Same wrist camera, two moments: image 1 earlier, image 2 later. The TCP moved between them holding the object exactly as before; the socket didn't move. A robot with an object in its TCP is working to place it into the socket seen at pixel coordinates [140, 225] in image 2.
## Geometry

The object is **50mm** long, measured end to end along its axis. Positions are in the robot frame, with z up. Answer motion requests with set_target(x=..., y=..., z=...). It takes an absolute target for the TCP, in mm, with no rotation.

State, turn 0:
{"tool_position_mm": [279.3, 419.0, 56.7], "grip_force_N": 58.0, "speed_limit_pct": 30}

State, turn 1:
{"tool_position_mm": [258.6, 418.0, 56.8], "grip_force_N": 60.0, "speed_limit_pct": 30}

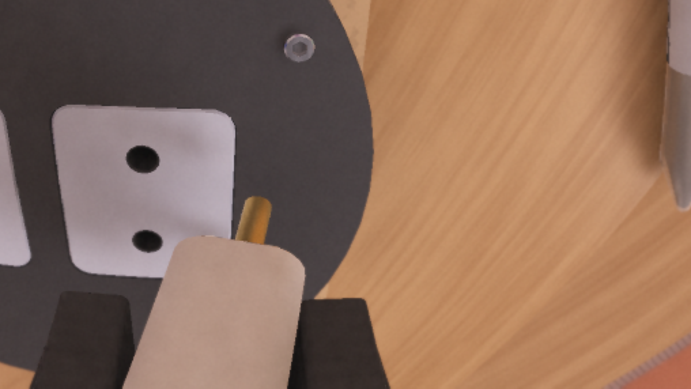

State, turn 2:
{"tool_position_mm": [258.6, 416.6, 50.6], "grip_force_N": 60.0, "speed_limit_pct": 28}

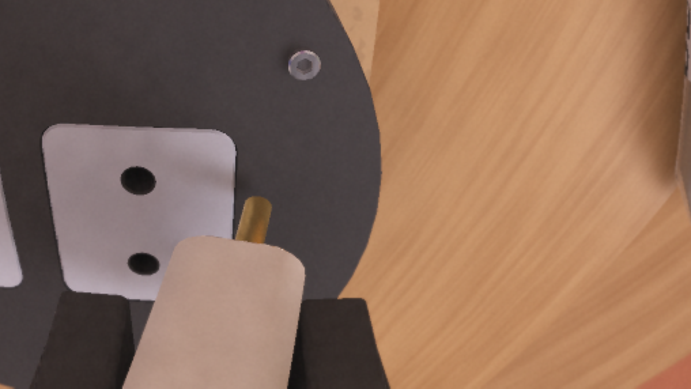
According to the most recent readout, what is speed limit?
28%

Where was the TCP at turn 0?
[279.3, 419.0, 56.7]

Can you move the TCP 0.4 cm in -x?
set_target(x=254.6, y=416.6, z=50.6)
